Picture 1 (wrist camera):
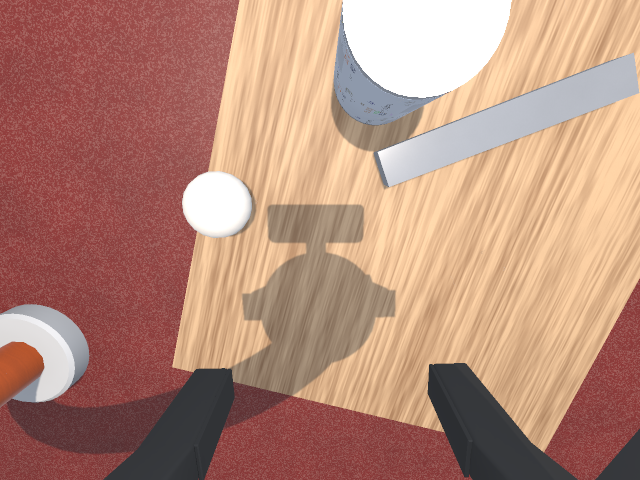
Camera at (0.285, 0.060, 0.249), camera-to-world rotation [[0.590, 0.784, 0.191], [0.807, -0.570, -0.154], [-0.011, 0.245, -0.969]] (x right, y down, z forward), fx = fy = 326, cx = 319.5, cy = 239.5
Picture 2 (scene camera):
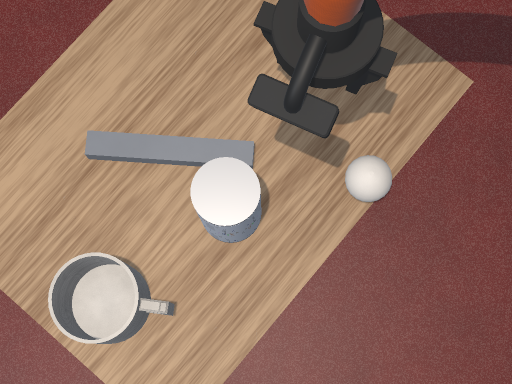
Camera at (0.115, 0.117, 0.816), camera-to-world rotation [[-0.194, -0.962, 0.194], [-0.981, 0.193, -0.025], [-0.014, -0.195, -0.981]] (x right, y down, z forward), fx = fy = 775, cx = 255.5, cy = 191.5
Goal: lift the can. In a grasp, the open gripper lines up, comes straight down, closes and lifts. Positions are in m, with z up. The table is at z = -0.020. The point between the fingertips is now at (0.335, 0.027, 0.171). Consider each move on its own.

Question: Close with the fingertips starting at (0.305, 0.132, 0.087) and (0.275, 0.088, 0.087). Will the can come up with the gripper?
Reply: No.

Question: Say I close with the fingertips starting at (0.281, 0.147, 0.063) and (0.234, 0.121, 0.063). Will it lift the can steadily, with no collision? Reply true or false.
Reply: false

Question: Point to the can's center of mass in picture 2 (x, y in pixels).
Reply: (228, 202)

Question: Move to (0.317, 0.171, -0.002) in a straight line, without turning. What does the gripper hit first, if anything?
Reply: The can
